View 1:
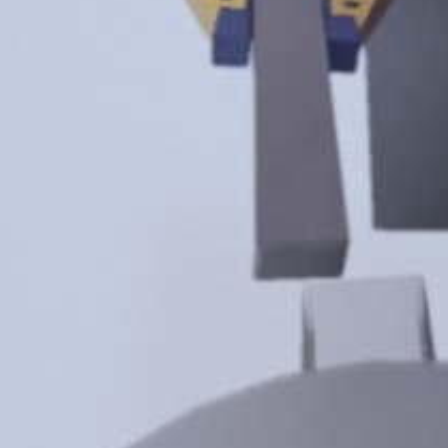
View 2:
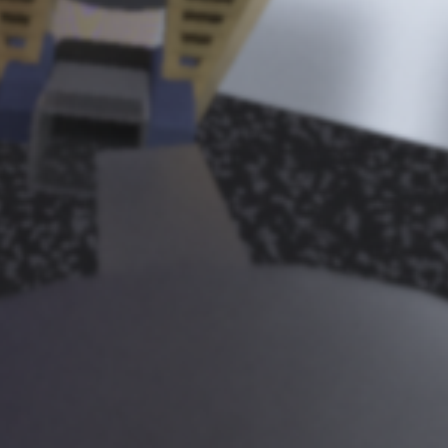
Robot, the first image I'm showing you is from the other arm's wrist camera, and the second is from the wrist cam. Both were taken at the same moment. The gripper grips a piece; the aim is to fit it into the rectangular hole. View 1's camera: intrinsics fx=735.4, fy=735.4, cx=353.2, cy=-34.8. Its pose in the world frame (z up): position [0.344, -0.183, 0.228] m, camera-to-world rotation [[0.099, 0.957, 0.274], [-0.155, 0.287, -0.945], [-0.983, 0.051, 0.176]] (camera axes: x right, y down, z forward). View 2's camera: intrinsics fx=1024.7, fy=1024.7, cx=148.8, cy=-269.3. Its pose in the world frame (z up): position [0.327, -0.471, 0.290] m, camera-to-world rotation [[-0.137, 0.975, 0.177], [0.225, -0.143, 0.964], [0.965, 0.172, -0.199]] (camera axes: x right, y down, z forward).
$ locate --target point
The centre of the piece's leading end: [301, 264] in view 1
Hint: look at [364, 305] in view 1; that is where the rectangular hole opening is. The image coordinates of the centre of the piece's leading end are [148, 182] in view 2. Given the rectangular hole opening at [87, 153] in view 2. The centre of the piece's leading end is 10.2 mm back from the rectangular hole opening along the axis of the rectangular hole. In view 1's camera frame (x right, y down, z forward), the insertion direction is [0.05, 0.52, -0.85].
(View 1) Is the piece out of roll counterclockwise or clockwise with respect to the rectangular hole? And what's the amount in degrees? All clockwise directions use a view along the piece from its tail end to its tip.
10° counterclockwise

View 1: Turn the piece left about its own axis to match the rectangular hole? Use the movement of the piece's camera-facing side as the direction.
yes

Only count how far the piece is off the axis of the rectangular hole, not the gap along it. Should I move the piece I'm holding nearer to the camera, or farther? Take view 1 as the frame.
I should move it nearer.

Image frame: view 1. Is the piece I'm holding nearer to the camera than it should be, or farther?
It's farther than it should be.

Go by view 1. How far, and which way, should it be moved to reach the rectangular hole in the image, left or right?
12.0 mm right

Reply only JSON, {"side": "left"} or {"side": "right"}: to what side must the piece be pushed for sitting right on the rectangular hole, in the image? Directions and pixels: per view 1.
{"side": "right"}

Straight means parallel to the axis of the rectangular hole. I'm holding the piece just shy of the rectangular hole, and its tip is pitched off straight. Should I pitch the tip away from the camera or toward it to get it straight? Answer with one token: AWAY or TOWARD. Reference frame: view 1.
TOWARD

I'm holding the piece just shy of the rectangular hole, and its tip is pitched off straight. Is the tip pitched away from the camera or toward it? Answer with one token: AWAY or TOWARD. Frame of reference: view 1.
AWAY
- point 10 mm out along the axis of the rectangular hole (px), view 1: [361, 259]
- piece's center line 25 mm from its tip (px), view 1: [295, 165]
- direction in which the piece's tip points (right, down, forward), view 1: [0.11, 0.58, -0.81]
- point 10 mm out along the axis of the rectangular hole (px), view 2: [83, 170]
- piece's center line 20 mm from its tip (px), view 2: [155, 215]
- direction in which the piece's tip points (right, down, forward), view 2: [-0.06, 0.16, 0.98]
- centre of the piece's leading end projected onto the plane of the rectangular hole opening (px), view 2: [149, 163]
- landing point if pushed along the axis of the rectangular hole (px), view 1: [300, 312]

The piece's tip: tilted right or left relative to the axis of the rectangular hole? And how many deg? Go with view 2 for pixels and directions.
3° left

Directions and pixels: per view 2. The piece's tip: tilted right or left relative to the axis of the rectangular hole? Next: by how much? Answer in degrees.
3° left

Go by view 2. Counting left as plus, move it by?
12.1 mm

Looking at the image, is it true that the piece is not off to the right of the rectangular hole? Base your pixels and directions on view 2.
No
